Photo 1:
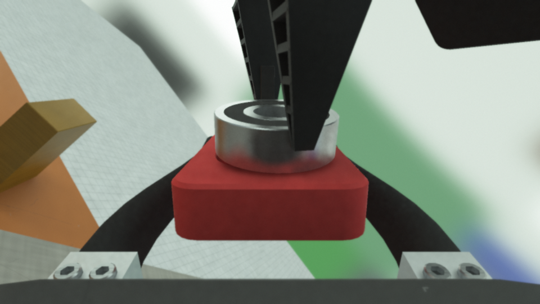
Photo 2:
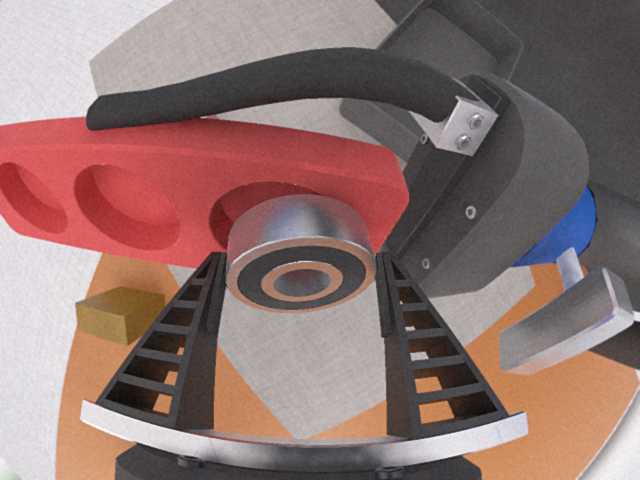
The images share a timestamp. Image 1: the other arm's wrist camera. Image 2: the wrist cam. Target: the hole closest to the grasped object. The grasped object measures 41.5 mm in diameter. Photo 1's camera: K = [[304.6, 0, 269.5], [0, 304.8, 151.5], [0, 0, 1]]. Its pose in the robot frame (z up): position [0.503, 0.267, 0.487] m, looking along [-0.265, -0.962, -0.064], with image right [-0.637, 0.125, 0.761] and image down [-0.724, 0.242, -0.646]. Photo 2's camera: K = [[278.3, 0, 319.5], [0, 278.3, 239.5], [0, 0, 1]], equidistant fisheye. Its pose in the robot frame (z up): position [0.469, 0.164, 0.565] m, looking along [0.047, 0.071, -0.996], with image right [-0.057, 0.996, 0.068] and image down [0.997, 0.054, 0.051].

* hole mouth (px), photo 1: (272, 153)
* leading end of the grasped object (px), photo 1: (275, 148)
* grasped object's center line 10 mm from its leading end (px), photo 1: (276, 120)
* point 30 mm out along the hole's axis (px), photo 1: (272, 70)
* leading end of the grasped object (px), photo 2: (298, 245)
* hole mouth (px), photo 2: (276, 234)
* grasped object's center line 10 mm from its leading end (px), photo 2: (301, 274)
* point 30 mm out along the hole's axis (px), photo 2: (267, 329)
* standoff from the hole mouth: 3.6 mm
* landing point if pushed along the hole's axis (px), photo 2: (298, 235)
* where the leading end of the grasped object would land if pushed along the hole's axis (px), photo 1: (275, 157)
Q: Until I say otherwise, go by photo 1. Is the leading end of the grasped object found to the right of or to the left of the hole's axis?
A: right
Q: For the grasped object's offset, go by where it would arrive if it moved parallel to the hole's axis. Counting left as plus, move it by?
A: 0.9 mm
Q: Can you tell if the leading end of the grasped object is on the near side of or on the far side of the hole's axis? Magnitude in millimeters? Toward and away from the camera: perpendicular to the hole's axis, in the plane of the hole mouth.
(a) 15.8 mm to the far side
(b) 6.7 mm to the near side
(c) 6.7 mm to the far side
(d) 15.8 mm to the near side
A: b
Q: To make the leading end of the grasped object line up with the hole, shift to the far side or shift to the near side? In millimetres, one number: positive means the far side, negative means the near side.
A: 6.7
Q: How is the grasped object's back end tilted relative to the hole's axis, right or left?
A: right
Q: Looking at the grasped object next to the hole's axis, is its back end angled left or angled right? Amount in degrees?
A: right, 2°
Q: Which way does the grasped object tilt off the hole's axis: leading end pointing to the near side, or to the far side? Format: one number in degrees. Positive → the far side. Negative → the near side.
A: 7
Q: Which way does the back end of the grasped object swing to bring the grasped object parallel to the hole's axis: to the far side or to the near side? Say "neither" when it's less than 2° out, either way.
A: far side
